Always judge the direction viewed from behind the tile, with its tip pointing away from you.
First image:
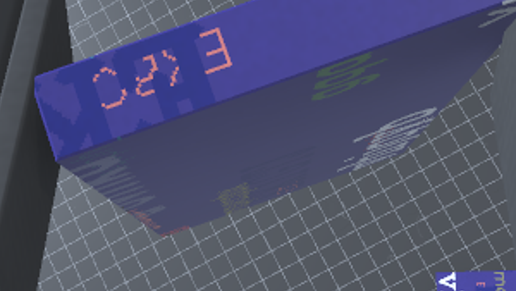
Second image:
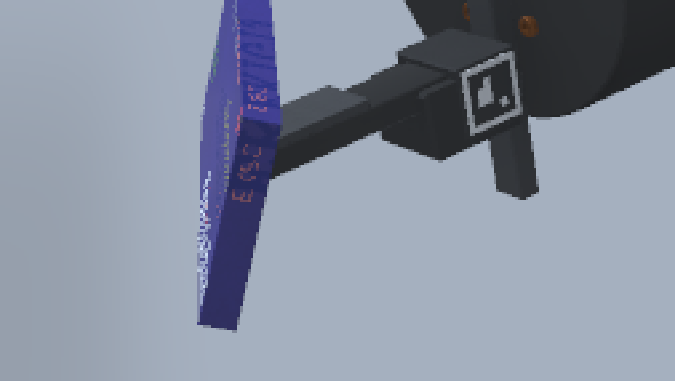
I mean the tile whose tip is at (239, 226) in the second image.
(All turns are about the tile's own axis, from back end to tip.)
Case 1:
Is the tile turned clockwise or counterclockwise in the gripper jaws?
counterclockwise
